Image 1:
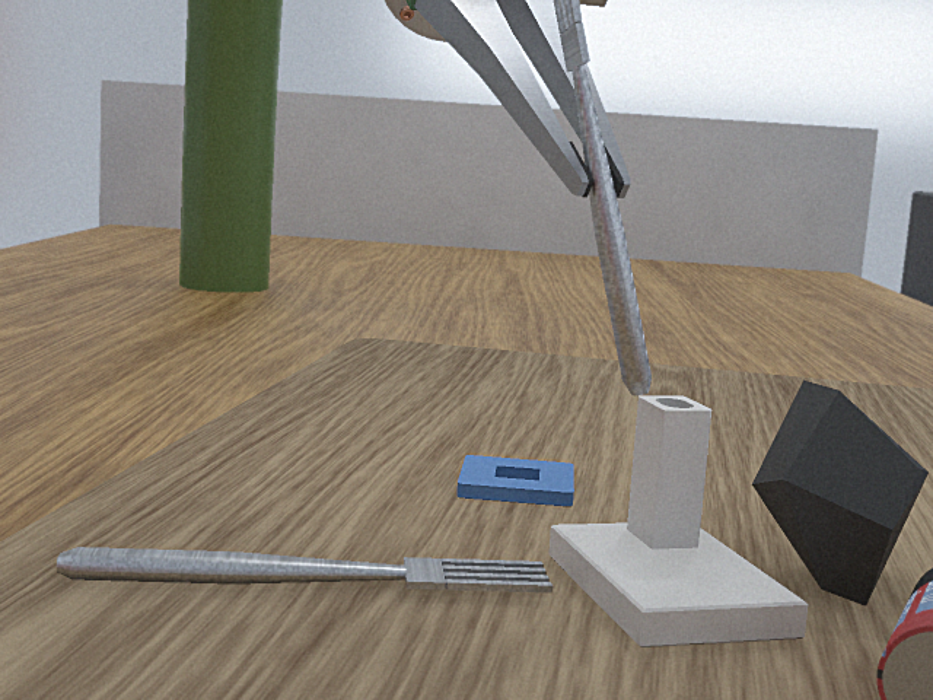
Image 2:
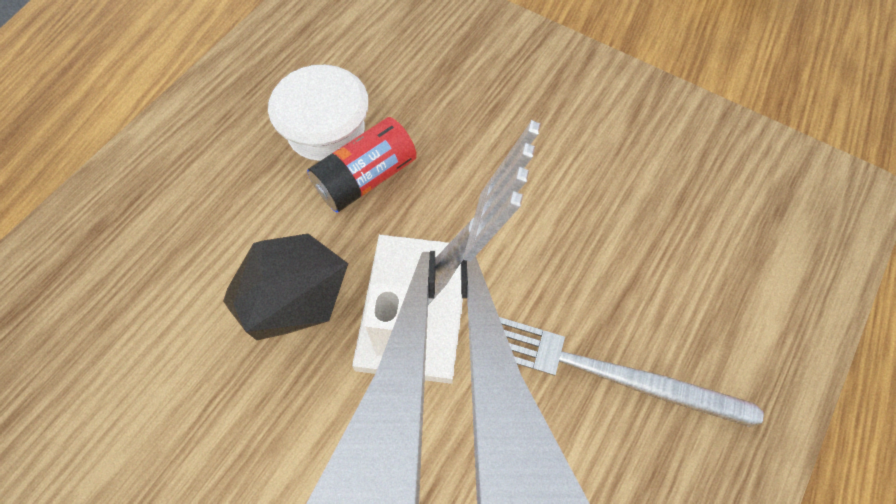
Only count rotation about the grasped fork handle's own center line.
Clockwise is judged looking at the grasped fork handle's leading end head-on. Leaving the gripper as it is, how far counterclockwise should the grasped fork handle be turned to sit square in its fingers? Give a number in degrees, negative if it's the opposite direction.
-15

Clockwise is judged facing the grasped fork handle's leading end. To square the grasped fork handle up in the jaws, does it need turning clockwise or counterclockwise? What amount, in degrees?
Clockwise, 15°

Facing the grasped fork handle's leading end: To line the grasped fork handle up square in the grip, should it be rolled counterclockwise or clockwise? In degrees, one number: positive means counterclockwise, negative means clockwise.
-15
